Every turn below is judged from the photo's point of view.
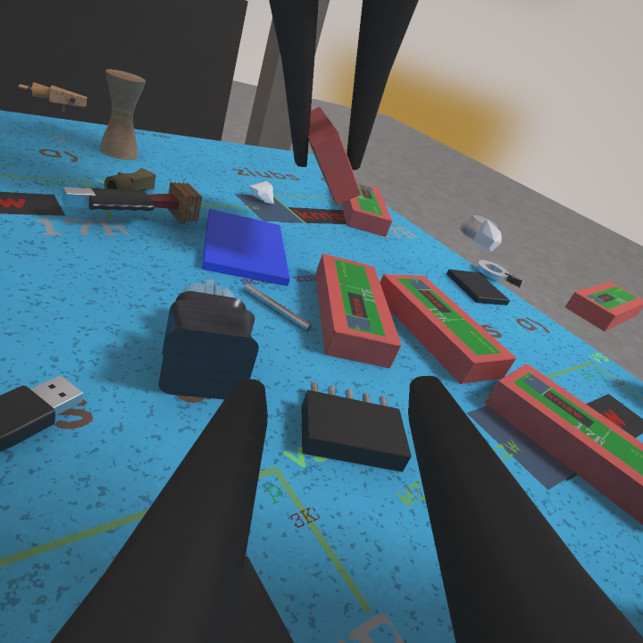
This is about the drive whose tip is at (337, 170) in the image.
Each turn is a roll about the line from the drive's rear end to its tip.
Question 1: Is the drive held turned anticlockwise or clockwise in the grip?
Anticlockwise

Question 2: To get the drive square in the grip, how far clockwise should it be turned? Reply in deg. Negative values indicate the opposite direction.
27.0
